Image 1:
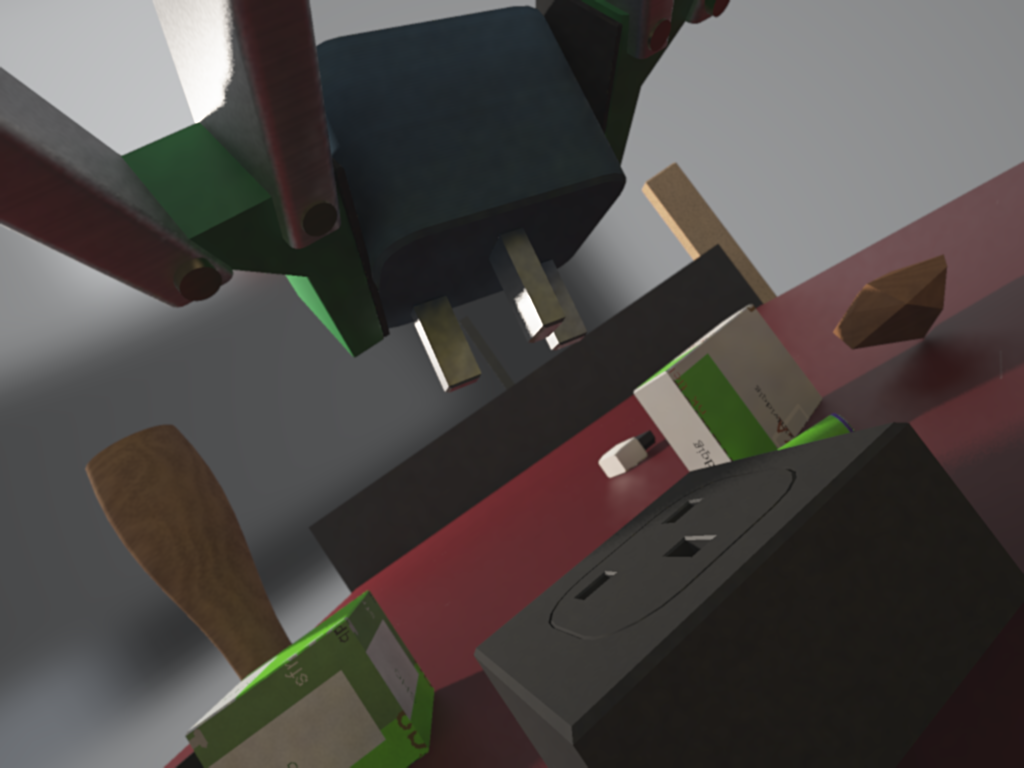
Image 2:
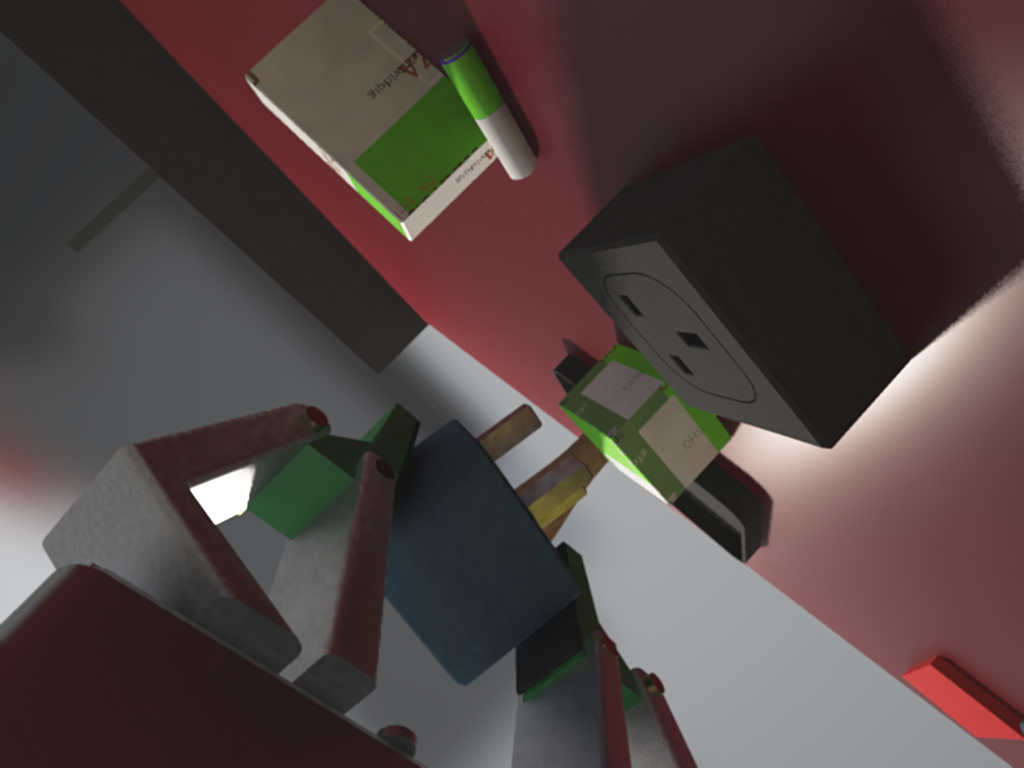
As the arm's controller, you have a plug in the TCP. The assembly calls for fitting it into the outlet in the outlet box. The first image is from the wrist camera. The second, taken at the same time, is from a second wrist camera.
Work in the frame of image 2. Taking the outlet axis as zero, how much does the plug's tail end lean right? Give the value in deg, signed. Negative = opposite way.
-9

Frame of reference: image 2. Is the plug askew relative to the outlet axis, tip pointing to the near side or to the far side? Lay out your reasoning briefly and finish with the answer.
If it were straight, the plug would be seen about 86° from end-on
It's seen about 81° from end-on
Its tail end leans 86 - 81 = 5° to the near side, so its tip points to the far side
So: far side

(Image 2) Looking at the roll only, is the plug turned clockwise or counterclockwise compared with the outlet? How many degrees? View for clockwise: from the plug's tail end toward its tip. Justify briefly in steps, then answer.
Across its tip, its midline runs from (539, 409) to (600, 502)
Matched to the outlet, that would run from (539, 409) to (600, 502)
So it's rolled about 0°
So: 0°

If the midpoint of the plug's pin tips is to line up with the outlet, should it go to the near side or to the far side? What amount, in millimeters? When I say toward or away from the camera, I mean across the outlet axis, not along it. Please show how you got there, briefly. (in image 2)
Image 2: tip at (571, 457), outlet at (675, 338)
Image 1: tip at (533, 347), outlet at (664, 546)
Let g be the gap along the axis, d the offset away from image 2's camera, and s the offset to the right in image 2
s ≈ 1.5 mm
In image 2 it looks 36.4 mm out along the axis: 0.95 g + 0.32 d = 36.4
In image 1 it looks 1.2 mm across the axis (right is positive): -0.74 d - 0.67 s = 1.2
Solving: g = 39.3 mm, d = -3.0 mm
So: far side, 3.0 mm
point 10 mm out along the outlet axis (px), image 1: (629, 496)
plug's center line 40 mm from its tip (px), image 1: (437, 142)
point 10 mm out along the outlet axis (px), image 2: (648, 367)
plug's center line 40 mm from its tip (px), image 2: (432, 562)
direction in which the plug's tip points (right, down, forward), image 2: [0.80, -0.58, 0.15]
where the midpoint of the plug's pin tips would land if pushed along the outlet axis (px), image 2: (682, 339)
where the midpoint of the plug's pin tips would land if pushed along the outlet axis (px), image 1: (674, 546)

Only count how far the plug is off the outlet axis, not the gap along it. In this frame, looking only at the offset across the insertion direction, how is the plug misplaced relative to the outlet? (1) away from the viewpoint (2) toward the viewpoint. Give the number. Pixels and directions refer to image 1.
2

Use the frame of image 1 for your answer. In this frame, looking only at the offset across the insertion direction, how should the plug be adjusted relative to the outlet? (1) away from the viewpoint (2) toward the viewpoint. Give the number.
1

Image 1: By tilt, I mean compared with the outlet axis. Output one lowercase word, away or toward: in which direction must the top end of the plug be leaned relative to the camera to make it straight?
toward

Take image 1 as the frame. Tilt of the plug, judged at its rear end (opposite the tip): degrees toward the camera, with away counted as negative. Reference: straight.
-3°
